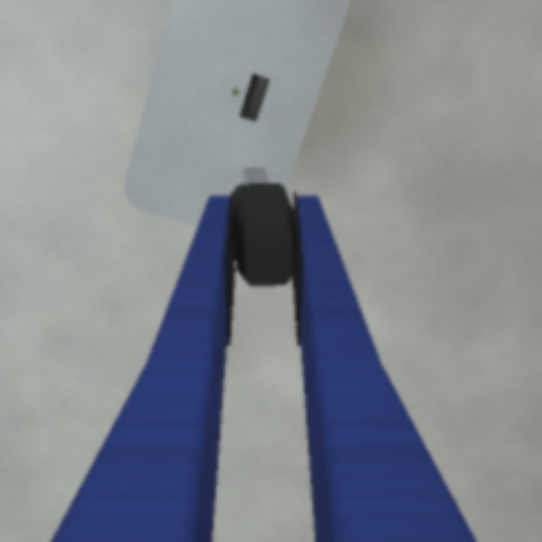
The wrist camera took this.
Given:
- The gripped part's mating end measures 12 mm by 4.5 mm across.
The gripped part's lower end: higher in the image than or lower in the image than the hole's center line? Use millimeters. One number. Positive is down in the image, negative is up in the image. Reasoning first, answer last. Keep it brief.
Tip at [254, 193], hole at [254, 98]
Gap along the axis ≈ 47.9 mm
Pushed straight in, it lands at [250, 137]
Its miss has a component of 39.6 px down in the image
Scale that way ≈ 3.54 px/mm
Offset = 39.6 / 3.54 = 11.2 mm
So: 11.2
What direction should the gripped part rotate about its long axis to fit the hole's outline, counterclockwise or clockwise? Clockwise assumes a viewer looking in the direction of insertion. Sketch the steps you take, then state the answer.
Across its tip, its midline runs from [243, 194] to [264, 193]
Matched to the hole, that would run from [244, 191] to [264, 196]
So it's rolled about 18° counterclockwise
So: Clockwise
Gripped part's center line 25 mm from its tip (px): [266, 245]
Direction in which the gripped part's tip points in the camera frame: [-0.10, -0.37, 0.92]
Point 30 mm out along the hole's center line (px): [257, 122]
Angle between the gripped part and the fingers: 8 degrees
